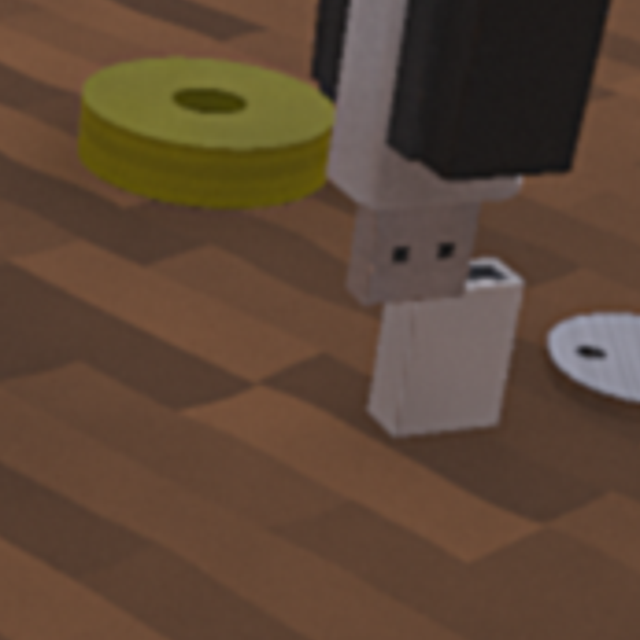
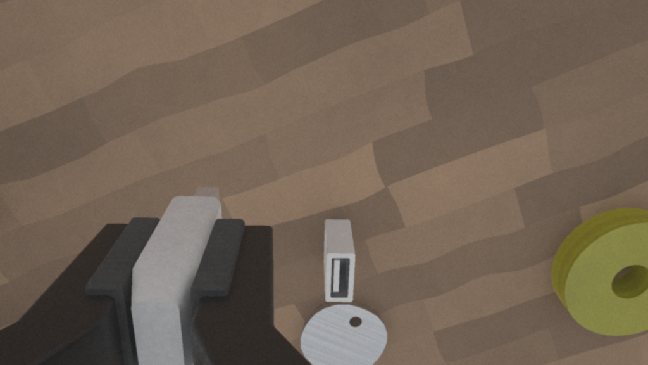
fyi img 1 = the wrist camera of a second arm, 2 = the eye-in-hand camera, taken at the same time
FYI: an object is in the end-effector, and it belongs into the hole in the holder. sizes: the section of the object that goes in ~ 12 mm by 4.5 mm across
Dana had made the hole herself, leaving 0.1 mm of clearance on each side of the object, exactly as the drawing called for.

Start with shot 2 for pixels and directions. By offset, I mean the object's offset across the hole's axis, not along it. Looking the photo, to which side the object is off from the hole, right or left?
Left
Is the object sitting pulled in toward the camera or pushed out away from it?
Pulled in toward the camera, 22.6 mm.
